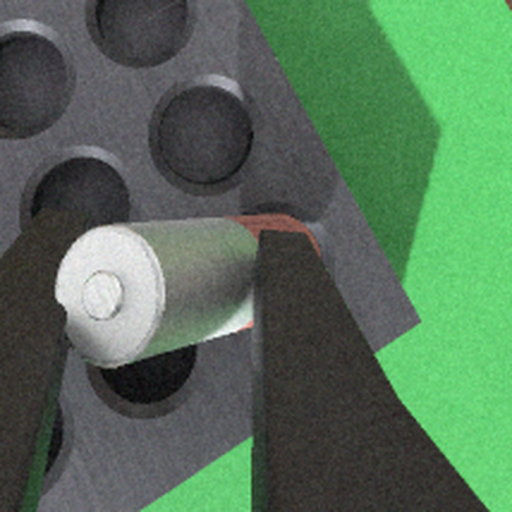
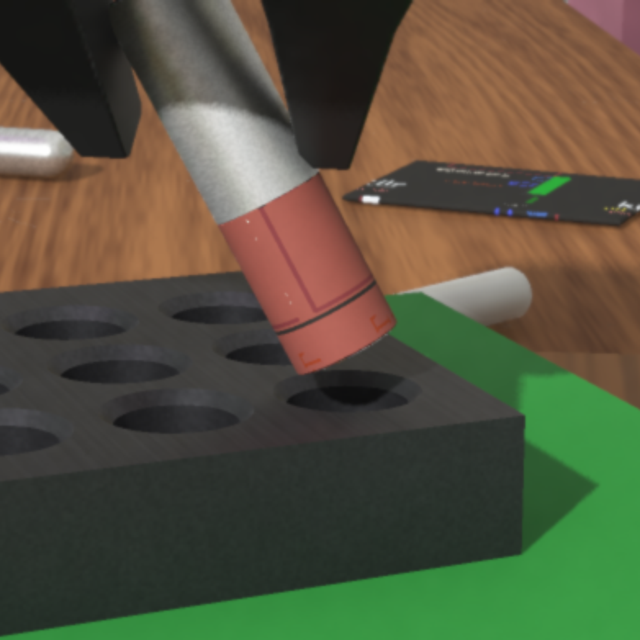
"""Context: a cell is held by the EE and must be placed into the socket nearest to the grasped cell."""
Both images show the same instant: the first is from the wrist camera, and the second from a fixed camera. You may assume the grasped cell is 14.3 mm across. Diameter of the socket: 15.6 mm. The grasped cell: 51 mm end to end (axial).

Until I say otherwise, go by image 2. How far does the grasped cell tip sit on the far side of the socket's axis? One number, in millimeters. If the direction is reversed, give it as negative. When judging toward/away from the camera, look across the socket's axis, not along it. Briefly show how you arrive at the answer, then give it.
Tip at (348, 349), socket at (347, 390)
Gap along the axis ≈ 5.1 mm
Pushed straight in, it lands at (348, 388)
Its miss has a component of 2.1 px to the far side
Scale that way ≈ 2.22 px/mm
Offset = 2.1 / 2.22 = 0.9 mm
Answer: 0.9

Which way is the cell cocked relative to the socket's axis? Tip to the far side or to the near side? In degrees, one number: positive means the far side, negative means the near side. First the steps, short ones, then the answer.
If it were straight, the cell would be seen about 75° from end-on
It's seen about 82° from end-on
Its back end leans 82 - 75 = 7° to the far side, so its tip points to the near side
Answer: -7

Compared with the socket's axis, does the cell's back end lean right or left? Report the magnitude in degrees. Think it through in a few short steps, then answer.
Tip at (348, 349)
30 mm back along its center line: (233, 133)
If it were straight, that would be at (347, 109)
The difference has a component of 114.2 px left
At about 8.22 px/mm, that's 114.2 / 8.22 = 13.9 mm
Its back end leans asin(13.9 / 30) = 28° that way, so its tip points right
Answer: 28° left

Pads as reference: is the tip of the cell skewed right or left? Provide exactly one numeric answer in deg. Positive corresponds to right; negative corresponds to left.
28
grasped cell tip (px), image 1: (278, 264)
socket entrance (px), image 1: (275, 267)
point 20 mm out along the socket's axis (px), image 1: (289, 284)
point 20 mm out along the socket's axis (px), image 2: (346, 234)
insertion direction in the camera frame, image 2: [-0.03, 0.92, 0.38]
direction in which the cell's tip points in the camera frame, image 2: [0.45, 0.85, 0.29]
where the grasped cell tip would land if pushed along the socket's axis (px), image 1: (275, 260)
